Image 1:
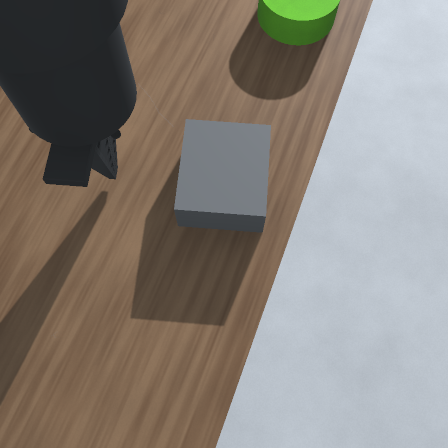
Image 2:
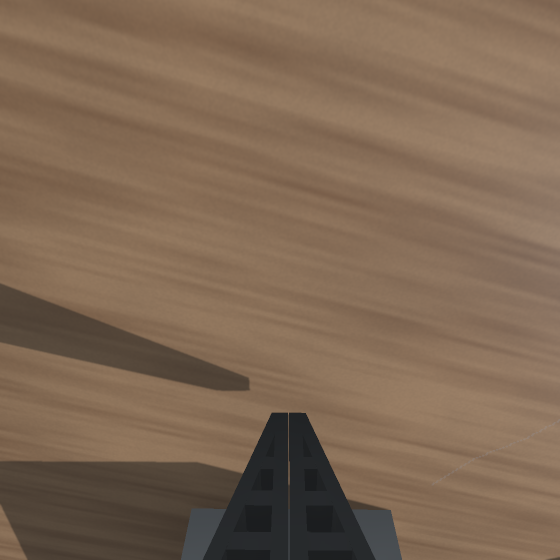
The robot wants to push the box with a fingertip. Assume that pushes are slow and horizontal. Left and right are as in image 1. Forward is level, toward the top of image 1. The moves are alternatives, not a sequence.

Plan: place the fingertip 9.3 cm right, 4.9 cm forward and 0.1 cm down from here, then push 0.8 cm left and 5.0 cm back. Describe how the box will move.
It slides, and turns clockwise by about 20° (seen from above).

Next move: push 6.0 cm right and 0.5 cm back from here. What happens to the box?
It slides along with almost no turn.

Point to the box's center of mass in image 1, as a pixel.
(224, 175)

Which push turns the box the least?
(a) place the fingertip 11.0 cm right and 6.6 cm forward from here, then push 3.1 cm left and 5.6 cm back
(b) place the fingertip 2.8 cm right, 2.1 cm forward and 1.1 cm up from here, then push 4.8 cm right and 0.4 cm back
(a)

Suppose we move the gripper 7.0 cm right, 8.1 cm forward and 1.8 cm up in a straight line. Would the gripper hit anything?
No.

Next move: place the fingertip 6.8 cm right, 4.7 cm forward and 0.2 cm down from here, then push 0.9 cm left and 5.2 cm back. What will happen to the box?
It slides, and turns counterclockwise by about 20° (seen from above).

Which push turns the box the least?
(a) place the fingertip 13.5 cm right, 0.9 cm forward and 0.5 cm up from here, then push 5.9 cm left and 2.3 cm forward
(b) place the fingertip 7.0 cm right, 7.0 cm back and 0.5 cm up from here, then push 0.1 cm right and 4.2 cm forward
(b)

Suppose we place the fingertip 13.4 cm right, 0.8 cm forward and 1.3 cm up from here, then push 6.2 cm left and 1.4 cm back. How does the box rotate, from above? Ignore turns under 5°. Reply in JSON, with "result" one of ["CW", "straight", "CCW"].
{"result": "straight"}

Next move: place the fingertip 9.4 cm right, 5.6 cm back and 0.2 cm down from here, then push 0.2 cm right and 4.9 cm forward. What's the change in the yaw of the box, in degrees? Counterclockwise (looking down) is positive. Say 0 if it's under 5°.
36

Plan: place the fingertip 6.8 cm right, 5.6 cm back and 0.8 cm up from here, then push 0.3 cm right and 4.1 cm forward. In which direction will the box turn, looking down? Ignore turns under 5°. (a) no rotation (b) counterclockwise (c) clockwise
a

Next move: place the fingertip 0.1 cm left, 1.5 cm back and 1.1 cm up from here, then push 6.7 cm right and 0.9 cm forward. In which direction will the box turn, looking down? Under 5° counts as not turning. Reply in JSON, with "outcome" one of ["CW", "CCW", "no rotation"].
{"outcome": "no rotation"}

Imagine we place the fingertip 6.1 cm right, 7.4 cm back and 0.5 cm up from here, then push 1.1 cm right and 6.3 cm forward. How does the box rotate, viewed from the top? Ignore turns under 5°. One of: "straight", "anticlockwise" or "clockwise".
straight

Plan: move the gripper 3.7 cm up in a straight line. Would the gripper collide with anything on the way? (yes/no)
no

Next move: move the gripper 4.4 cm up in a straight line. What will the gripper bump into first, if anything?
Nothing
